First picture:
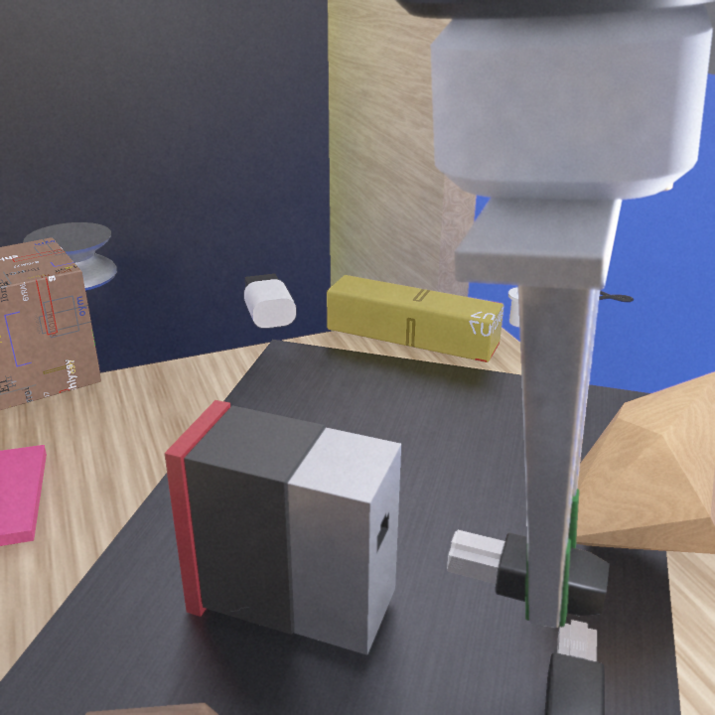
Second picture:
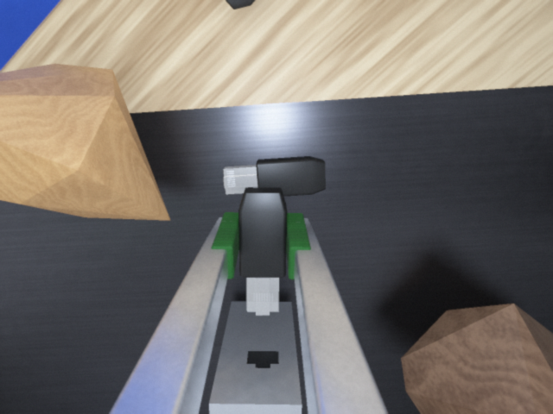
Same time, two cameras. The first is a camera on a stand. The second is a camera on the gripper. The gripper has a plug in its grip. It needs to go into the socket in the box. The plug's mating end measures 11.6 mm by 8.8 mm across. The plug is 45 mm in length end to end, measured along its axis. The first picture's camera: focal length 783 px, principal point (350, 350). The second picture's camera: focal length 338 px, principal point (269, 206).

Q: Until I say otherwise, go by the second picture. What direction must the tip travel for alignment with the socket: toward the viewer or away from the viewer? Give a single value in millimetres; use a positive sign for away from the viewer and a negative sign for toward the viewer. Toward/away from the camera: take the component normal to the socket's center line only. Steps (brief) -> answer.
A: The second picture: tip at (262, 307), socket at (263, 357)
The first picture: tip at (451, 550), socket at (383, 532)
Let g be the gap along the axis, d the offset away from the second picture's camera, and s the offset to the right in the second picture
s ≈ -0.1 mm
In the second picture it looks 17.2 mm out along the axis: 0.77 g + 0.63 d = 17.2
In the first picture it looks 0.1 mm across the axis (down is positive): 0.71 d + 0.7 s = 0.1
Solving: g = 22.1 mm, d = 0.2 mm
Answer: -0.2

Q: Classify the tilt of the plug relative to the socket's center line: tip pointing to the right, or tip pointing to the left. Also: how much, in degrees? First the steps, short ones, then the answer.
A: Tip at (262, 307)
30 mm back along its center line: (263, 231)
If it were straight, that would be at (263, 231)
The difference has a component of 0.0 px to the left
At about 2.84 px/mm, that's 0.0 / 2.84 = 0.0 mm
Its back end leans asin(0.0 / 30) = 0° that way
Answer: 0 deg

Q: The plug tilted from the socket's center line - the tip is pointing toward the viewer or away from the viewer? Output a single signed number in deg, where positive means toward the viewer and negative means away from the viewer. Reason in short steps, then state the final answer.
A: If it were straight, the plug would be seen about 58° from end-on
It's seen about 58° from end-on
Its back end leans 58 - 58 = 0°
Answer: 0
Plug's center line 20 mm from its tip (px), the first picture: (517, 566)
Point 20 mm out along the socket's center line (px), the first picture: (445, 548)
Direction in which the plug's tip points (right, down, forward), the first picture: [-0.94, -0.17, 0.30]
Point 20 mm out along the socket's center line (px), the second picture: (263, 312)
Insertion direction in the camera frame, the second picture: [-0.01, 0.97, 0.26]
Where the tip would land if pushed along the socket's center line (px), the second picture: (262, 356)
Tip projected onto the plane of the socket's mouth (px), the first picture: (383, 532)

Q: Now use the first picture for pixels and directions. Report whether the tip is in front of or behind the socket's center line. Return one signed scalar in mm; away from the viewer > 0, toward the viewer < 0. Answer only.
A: 0.2
